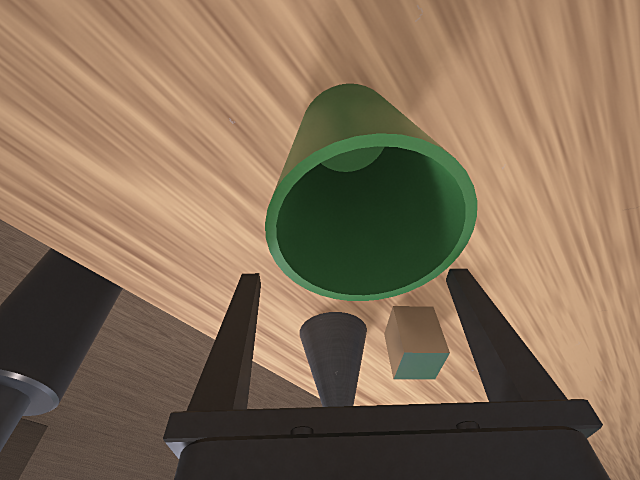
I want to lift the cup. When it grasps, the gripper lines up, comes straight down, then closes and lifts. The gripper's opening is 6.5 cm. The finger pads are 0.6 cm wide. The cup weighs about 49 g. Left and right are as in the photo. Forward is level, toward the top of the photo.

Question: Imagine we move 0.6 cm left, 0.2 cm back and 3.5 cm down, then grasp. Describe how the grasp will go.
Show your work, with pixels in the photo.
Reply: Open fingertips: (254, 222) and (406, 219)
Their height above the table: 4.9 cm
Way in: a finger hits the cup at (437, 274).
Answer: A finger hits the cup on the way in.

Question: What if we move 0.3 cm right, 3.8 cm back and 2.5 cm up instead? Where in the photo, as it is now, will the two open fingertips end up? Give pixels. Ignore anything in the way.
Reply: (274, 402) and (452, 397)

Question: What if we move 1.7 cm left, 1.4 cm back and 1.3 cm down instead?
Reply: (224, 279) and (387, 275)
